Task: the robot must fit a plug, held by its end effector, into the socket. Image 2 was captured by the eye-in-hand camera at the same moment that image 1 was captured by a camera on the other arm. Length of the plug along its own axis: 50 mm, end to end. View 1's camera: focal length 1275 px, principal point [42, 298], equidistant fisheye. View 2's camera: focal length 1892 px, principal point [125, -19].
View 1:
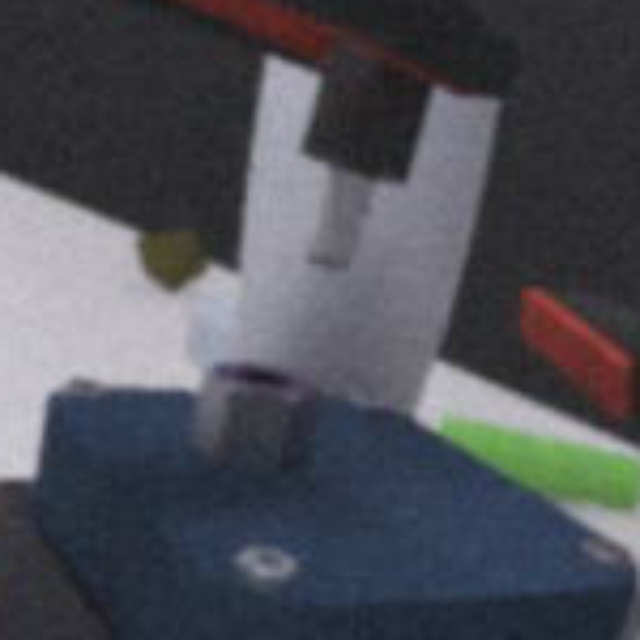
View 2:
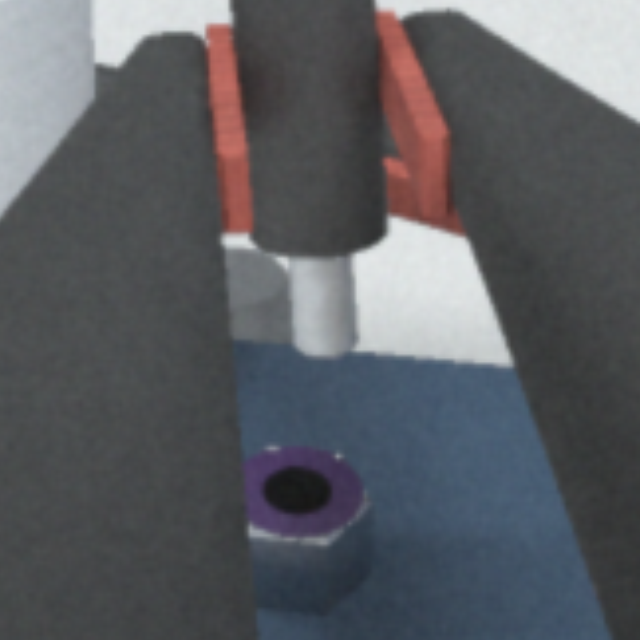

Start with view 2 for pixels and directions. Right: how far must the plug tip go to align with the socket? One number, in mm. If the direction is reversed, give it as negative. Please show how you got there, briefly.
Lower end at [327, 349], socket at [297, 490]
Gap along the axis ≈ 13.1 mm
Pushed straight in, it lands at [325, 467]
Its miss has a component of 28.6 px right
Scale that way ≈ 11.38 px/mm
Offset = 28.6 / 11.38 = 2.5 mm
=> -2.5

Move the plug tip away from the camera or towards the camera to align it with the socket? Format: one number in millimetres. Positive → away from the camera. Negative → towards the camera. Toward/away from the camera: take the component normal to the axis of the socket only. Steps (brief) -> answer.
View 2: lower end at [327, 349], socket at [297, 490]
View 1: lower end at [323, 267], socket at [264, 378]
Let g be the gap along the axis, d the offset away from view 2's camera, and s the offset to the right in view 2
s ≈ 2.5 mm
In view 2 it looks 11.8 mm out along the axis: 0.74 g + 0.67 d - 0.01 s = 11.8
In view 1 it looks 4.0 mm across the axis (right is positive): 0.81 d + 0.59 s = 4.0
Solving: g = 13.2 mm, d = 3.1 mm
=> -3.1

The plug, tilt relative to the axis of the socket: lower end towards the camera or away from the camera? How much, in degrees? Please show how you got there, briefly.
Lower end at [327, 349]
30 mm back along its center line: [303, 15]
If it were straight, that would be at [330, 43]
The difference has a component of 35.8 px away from the camera
At about 5.91 px/mm, that's 35.8 / 5.91 = 6.1 mm
Its back end leans asin(6.1 / 30) = 12° that way, so its lower end points towards the camera
=> Towards, 12 degrees
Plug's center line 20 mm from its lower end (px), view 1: [376, 87]
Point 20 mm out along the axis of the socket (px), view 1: [297, 195]
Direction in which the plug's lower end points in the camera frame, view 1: [-0.29, 0.95, 0.06]
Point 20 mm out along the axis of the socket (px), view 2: [297, 305]
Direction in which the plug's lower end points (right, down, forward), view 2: [0.09, 0.96, 0.25]
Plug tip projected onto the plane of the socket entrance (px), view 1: [300, 385]

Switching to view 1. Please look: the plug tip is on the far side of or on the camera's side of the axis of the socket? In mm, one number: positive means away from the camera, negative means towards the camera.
-0.2
